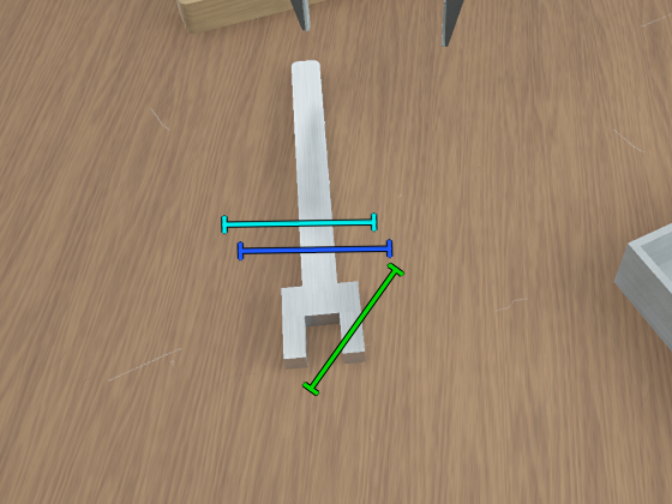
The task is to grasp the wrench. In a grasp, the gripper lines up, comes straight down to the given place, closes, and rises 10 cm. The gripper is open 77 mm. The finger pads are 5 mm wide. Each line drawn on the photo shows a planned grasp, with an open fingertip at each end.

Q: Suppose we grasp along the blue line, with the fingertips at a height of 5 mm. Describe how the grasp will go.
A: It's held firmly, and lifts cleanly.
